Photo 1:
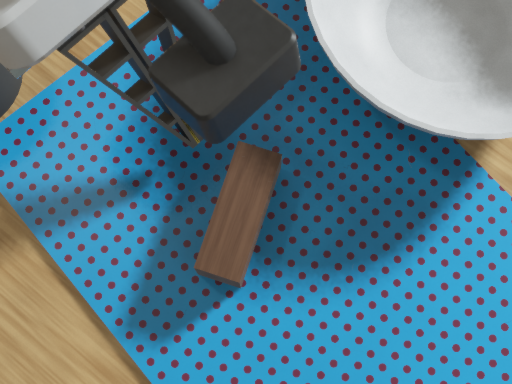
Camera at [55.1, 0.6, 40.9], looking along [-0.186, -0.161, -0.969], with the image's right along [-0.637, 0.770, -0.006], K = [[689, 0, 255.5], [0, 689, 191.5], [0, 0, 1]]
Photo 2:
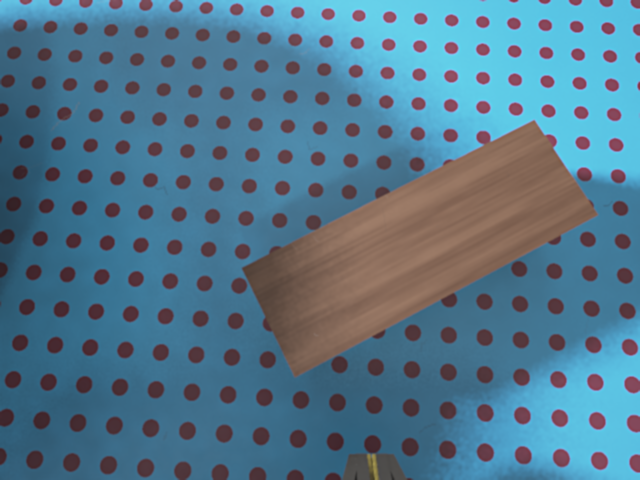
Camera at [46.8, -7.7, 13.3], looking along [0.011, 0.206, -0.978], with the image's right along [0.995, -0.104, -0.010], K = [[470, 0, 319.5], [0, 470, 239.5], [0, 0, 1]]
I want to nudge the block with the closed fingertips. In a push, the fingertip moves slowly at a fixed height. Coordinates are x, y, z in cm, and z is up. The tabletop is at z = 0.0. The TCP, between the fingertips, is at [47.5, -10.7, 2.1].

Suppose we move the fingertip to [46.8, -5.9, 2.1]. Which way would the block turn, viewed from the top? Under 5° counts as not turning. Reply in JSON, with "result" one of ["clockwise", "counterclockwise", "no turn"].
{"result": "clockwise"}
